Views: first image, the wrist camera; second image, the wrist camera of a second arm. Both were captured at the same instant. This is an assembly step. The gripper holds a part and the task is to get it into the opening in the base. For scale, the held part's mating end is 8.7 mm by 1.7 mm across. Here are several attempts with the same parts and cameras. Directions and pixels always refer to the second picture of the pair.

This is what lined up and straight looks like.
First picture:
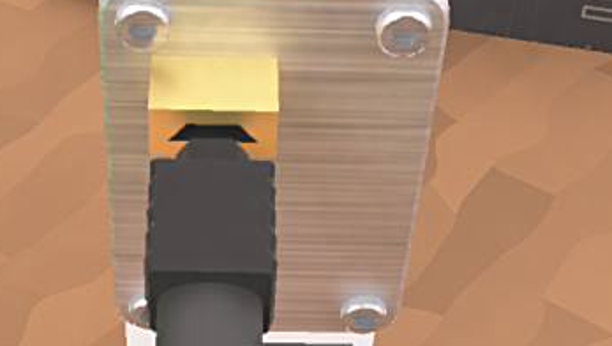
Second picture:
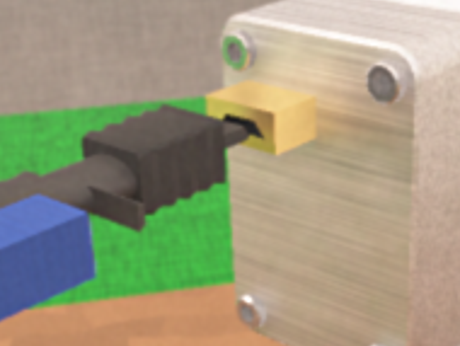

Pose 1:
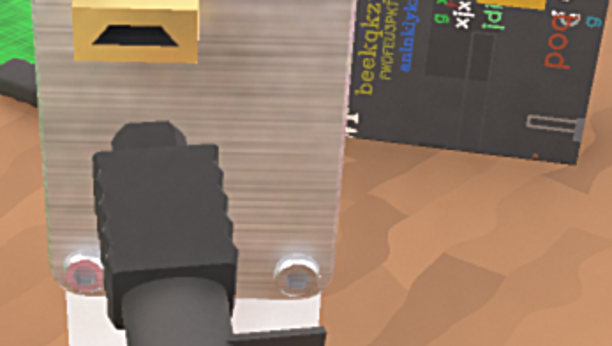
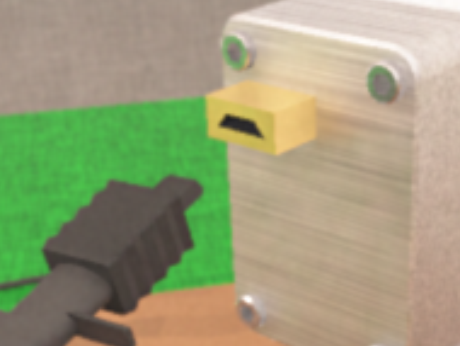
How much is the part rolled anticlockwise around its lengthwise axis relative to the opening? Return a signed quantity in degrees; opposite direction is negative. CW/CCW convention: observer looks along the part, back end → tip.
0

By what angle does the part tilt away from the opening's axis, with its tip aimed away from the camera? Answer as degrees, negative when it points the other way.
1

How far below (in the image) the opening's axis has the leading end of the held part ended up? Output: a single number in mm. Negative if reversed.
4.7

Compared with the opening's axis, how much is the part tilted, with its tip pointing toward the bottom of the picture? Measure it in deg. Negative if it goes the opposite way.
-17

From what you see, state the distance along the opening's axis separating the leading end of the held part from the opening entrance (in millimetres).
15.2

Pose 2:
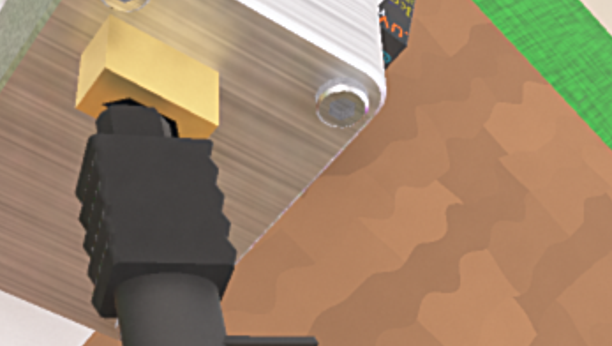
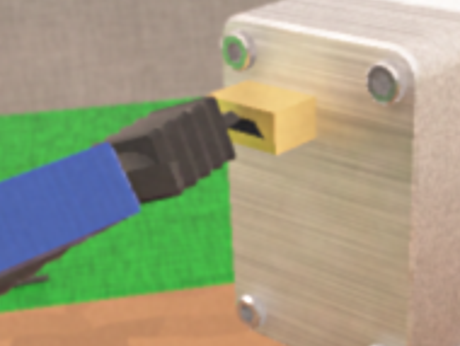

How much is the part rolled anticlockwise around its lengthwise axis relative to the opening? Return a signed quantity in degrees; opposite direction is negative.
19

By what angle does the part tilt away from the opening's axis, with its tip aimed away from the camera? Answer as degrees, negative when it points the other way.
11

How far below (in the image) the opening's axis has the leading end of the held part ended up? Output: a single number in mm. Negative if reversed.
-2.2

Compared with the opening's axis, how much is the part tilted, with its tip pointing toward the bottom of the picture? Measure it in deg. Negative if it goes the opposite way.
-6

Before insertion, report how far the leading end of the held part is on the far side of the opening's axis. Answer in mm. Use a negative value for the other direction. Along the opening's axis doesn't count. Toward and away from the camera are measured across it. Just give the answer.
1.8

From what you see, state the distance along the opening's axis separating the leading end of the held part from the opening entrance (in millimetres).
1.7

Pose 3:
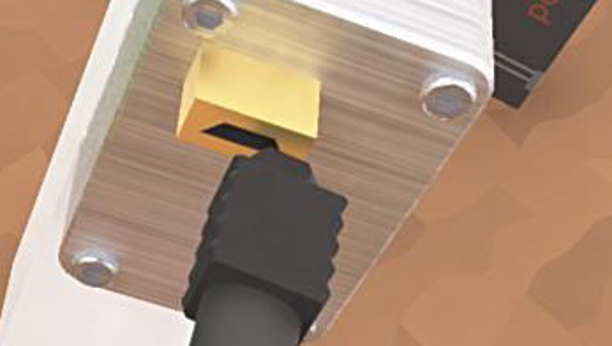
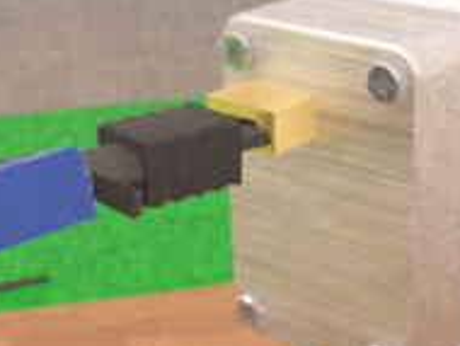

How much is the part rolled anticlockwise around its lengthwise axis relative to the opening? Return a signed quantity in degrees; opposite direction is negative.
1

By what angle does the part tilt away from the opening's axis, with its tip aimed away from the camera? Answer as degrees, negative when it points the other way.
-5

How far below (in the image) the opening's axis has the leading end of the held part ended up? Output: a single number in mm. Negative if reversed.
2.1

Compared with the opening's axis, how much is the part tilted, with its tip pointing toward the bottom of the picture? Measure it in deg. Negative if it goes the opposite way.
6

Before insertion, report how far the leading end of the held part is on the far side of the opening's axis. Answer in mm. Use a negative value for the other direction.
-5.0

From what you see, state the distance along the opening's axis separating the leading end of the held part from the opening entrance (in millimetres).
1.6
